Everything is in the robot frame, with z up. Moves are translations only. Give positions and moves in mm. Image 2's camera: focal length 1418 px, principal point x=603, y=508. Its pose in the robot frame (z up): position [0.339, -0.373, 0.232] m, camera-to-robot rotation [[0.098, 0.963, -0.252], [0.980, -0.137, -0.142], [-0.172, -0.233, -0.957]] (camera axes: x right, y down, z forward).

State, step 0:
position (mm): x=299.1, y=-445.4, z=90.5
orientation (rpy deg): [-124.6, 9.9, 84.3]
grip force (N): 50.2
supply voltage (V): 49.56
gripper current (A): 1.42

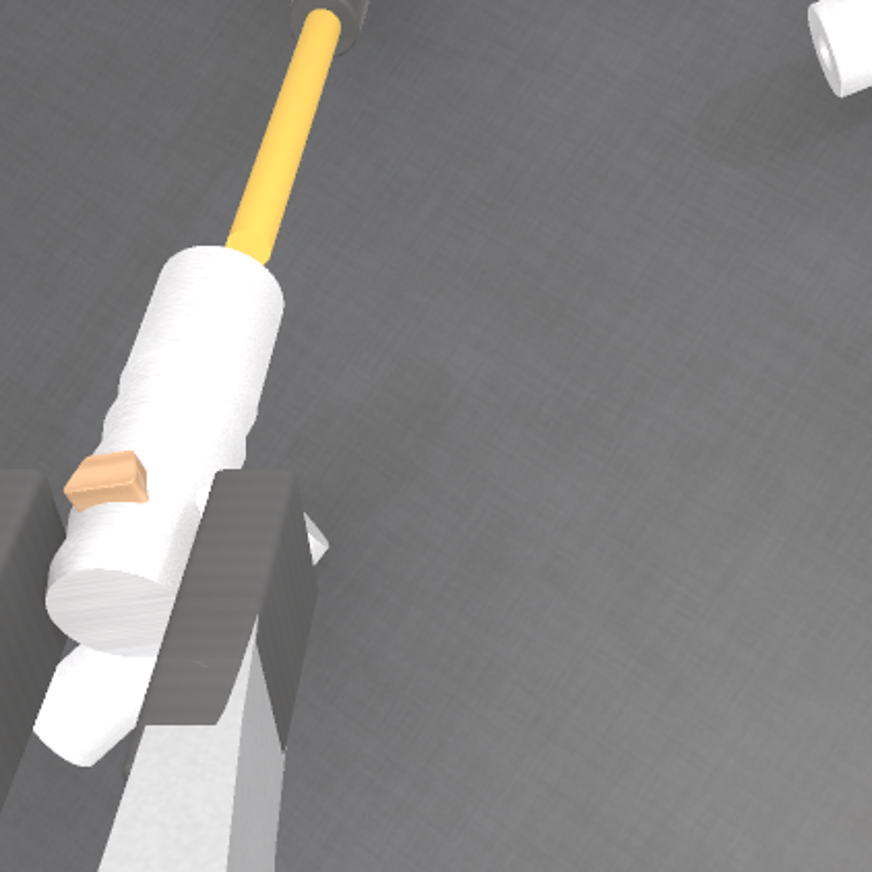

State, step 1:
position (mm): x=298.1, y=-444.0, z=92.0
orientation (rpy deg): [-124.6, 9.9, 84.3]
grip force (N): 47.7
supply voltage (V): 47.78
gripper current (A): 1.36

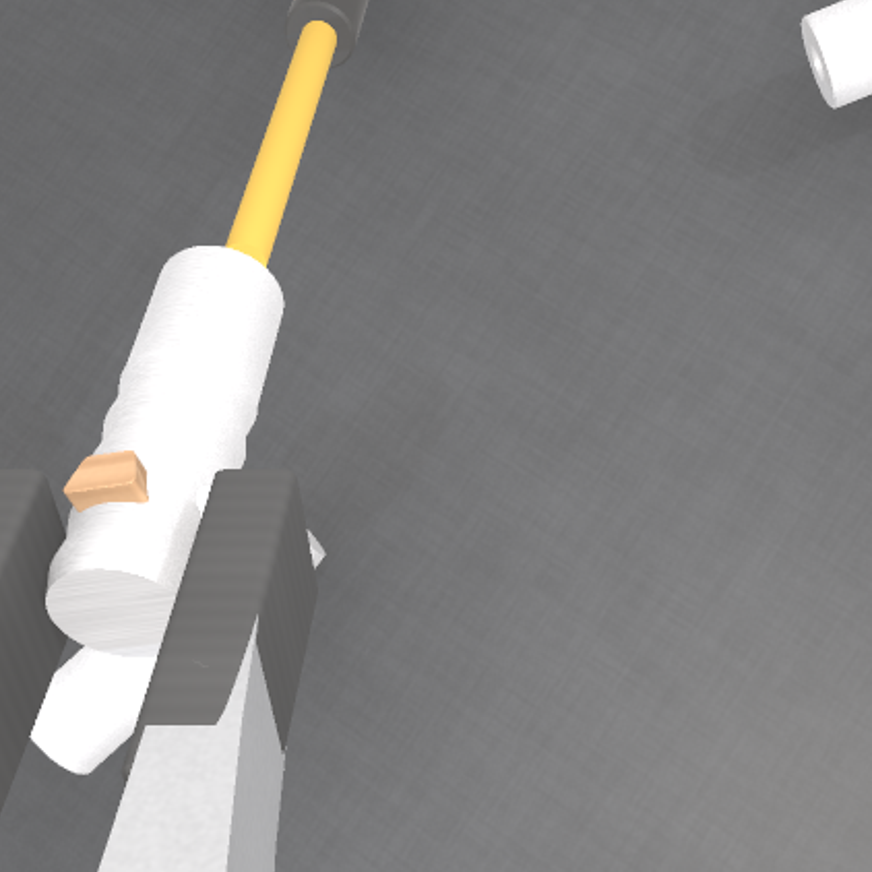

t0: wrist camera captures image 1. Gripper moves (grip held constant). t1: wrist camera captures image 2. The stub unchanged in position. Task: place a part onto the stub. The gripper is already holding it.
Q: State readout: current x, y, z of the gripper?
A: x=298.1, y=-444.0, z=92.0
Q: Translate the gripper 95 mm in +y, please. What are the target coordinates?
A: x=298.1, y=-349.0, z=92.0
